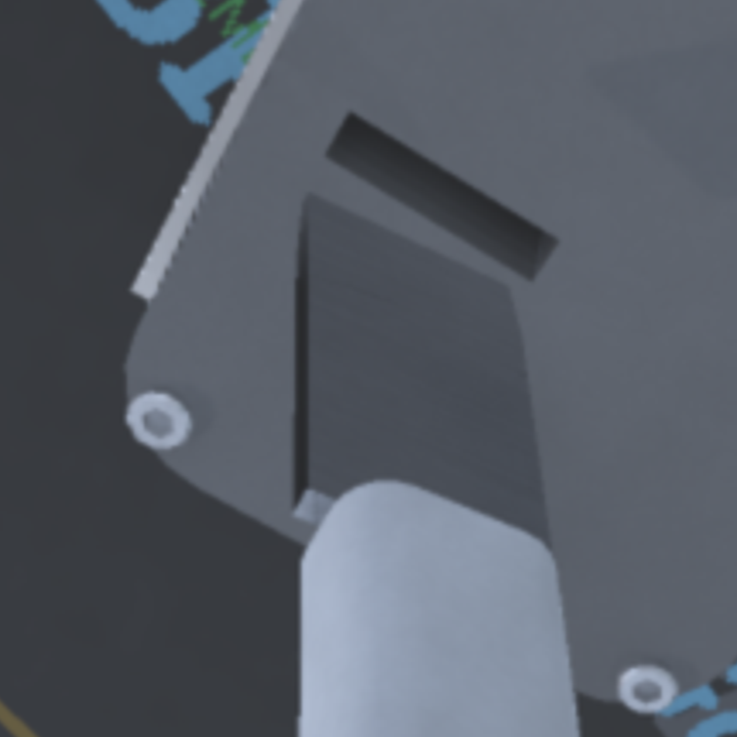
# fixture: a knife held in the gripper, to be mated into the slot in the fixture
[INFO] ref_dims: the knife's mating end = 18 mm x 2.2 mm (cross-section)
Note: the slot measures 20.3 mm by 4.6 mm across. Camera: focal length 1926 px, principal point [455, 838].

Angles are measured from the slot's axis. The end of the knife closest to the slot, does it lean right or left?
It leans left.
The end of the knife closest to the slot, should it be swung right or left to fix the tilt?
It should be swung right.
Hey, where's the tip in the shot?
[407, 245]
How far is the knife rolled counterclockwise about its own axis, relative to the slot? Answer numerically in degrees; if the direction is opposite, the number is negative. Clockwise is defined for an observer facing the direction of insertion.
2
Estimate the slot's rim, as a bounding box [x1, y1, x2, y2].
[323, 110, 560, 282]
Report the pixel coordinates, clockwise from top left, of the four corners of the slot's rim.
[349, 110], [560, 240], [532, 282], [323, 155]
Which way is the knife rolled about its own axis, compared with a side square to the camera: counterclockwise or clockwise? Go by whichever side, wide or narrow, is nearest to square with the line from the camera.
clockwise
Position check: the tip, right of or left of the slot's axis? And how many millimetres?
left, 1.7 mm
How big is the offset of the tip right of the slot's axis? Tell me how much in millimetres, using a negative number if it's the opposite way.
-1.7
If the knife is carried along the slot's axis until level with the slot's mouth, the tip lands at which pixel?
[428, 174]
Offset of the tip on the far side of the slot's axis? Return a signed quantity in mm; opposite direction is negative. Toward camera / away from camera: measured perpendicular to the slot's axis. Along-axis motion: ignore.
-1.6
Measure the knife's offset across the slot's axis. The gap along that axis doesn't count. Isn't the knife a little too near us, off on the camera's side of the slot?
Yes
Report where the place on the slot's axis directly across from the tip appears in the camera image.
[423, 270]
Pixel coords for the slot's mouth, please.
[443, 198]
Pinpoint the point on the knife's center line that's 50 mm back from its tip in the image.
[435, 668]
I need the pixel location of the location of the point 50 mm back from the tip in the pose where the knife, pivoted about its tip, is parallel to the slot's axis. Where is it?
[294, 639]
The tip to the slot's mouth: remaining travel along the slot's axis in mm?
12.6 mm
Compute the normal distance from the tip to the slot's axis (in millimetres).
2.4 mm
